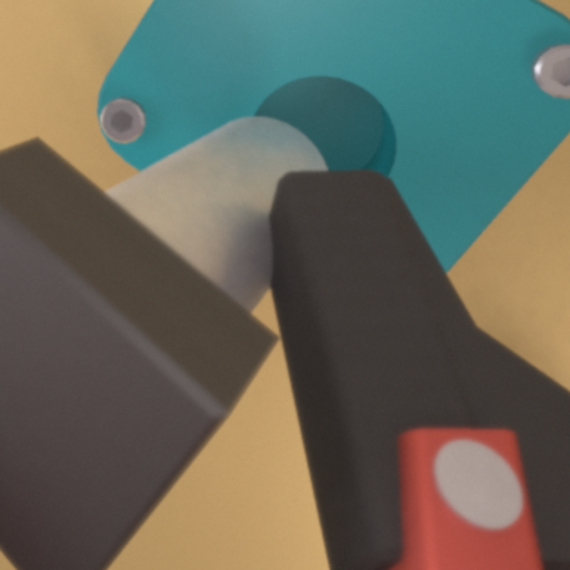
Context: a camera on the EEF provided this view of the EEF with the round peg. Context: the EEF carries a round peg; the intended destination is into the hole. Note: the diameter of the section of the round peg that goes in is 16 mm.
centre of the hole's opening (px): (320,144)
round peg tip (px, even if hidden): (265,177)
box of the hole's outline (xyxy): [248, 76, 396, 210]
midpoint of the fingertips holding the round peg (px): (98,211)
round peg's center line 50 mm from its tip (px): (30,376)
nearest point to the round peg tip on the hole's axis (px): (325,163)
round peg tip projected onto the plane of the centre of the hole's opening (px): (266,158)
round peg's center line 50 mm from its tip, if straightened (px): (260,453)

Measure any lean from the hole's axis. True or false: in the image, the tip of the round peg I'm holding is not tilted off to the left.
True

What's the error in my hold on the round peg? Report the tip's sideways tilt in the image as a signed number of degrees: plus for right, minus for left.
16°

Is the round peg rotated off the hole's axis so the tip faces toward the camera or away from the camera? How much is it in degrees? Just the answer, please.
away, 3 degrees

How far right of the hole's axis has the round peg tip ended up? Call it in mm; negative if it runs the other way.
-7.0

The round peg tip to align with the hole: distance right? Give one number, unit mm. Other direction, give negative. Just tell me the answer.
+7.0

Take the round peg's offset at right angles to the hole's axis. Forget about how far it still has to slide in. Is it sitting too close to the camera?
No

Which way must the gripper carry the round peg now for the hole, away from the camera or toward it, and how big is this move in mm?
Toward the camera, 1.5 mm.
